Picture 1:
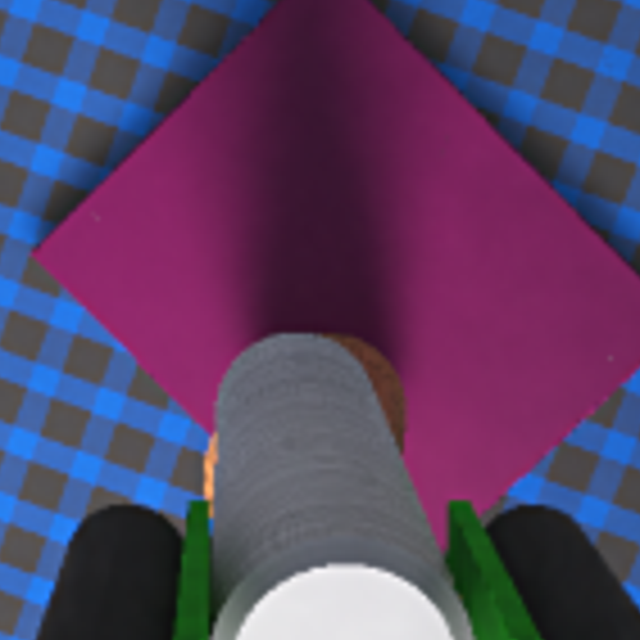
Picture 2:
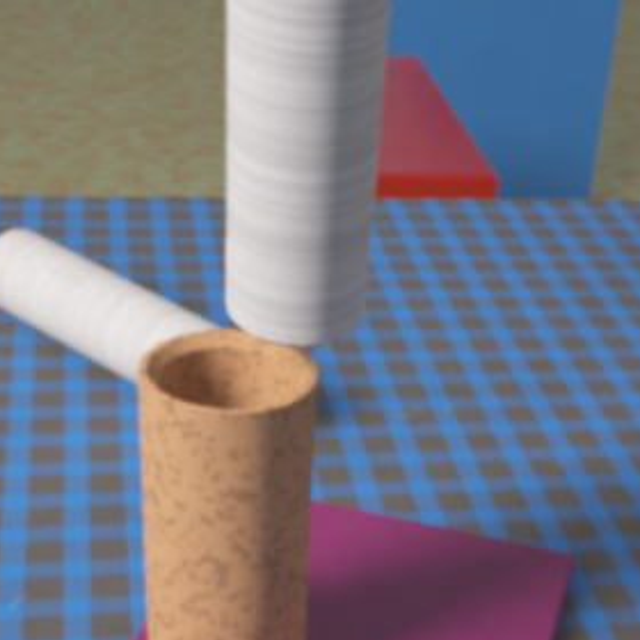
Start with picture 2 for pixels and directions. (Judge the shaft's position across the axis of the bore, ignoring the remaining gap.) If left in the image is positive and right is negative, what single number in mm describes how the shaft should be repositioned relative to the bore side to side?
+12 mm

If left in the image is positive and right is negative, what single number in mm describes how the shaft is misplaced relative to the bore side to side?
-12 mm

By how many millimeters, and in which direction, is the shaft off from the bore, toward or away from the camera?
6 mm away from the camera

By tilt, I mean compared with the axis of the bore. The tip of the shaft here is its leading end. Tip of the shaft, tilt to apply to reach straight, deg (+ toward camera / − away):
8°

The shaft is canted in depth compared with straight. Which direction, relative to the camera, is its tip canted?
Away from the camera
